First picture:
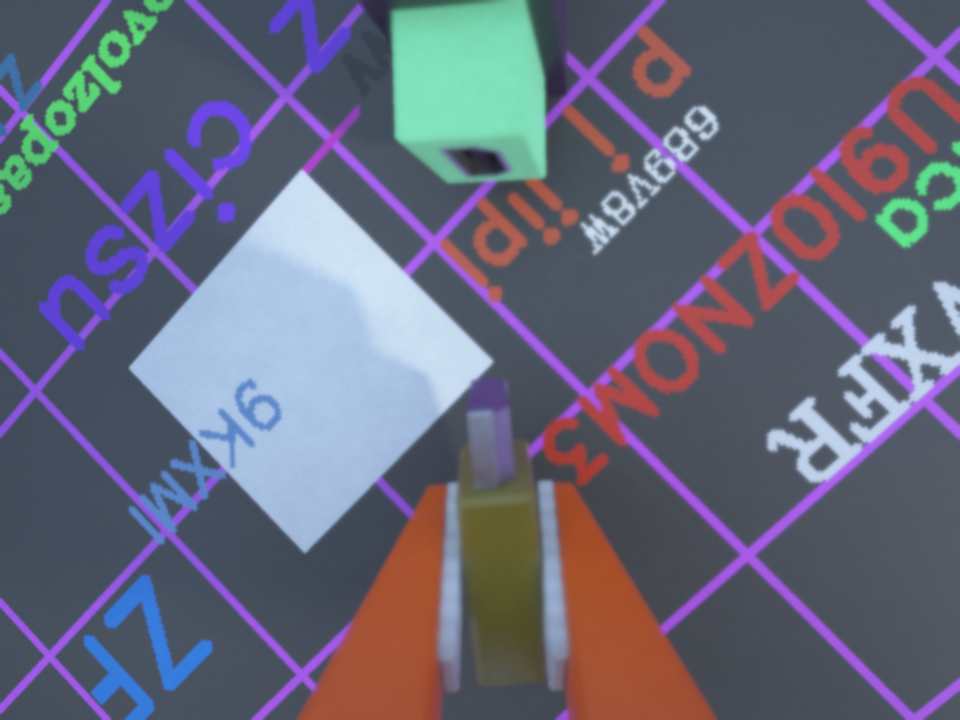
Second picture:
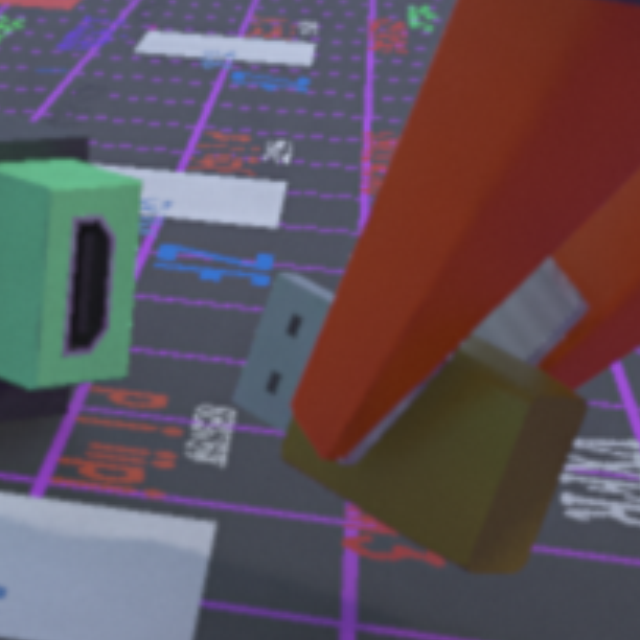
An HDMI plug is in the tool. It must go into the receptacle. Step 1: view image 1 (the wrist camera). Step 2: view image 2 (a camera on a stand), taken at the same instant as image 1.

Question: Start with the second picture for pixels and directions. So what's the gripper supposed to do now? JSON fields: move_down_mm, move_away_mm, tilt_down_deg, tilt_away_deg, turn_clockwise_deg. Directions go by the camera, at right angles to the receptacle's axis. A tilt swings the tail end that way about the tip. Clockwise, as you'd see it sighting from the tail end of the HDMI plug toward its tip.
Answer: {"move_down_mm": 0.9, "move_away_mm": -0.3, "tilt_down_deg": -9, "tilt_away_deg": -6, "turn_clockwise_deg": -9}
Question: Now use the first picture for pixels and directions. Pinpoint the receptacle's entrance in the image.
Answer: (480, 162)
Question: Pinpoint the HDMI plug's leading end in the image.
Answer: (488, 393)
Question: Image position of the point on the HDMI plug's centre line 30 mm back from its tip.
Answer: (508, 621)
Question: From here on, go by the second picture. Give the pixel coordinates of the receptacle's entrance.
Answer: (89, 285)
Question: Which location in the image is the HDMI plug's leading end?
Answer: (268, 337)
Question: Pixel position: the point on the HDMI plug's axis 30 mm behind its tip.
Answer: (508, 474)
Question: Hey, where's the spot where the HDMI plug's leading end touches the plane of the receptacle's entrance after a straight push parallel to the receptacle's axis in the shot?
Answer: (94, 278)
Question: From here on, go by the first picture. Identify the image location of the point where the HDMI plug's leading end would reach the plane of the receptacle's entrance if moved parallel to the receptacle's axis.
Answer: (483, 161)
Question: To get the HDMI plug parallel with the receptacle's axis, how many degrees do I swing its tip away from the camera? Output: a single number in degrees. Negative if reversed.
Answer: 10
